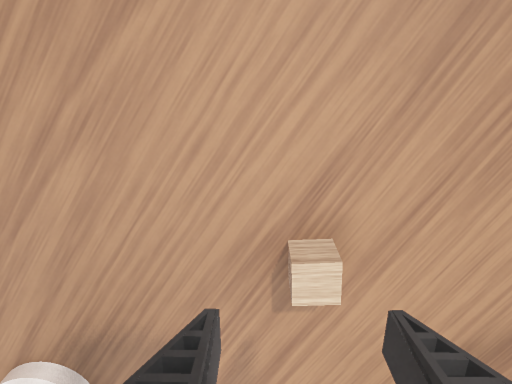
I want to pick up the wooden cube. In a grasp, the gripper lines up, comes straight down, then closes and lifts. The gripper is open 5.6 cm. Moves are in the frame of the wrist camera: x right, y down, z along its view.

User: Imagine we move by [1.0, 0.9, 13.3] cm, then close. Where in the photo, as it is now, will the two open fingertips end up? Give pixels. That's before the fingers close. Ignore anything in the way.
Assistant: [253, 266] and [328, 267]

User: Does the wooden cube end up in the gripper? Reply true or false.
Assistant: false
